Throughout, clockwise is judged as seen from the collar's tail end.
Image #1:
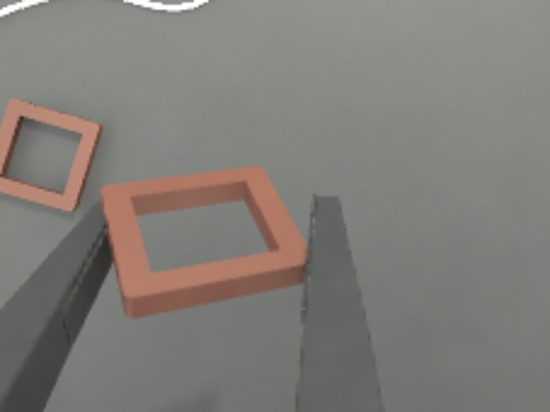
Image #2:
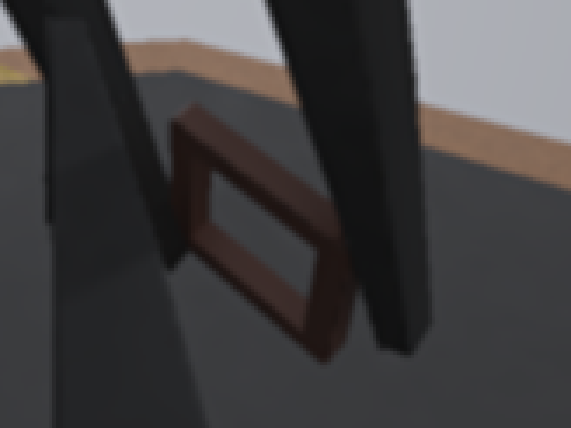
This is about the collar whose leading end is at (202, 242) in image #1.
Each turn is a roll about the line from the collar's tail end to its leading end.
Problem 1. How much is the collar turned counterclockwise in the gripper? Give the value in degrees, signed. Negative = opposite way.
24
